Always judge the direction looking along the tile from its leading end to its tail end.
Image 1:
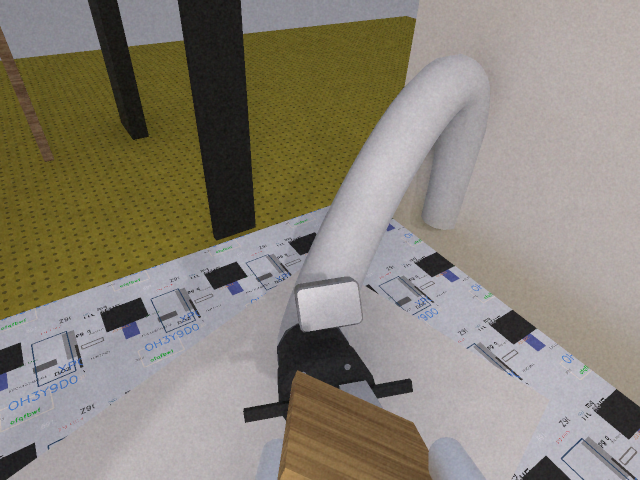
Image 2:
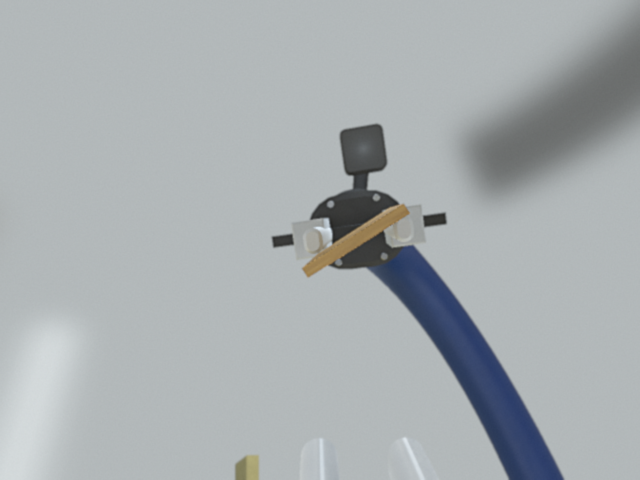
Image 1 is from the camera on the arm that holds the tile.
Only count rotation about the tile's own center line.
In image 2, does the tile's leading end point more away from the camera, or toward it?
toward
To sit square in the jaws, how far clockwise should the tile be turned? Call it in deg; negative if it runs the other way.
+25
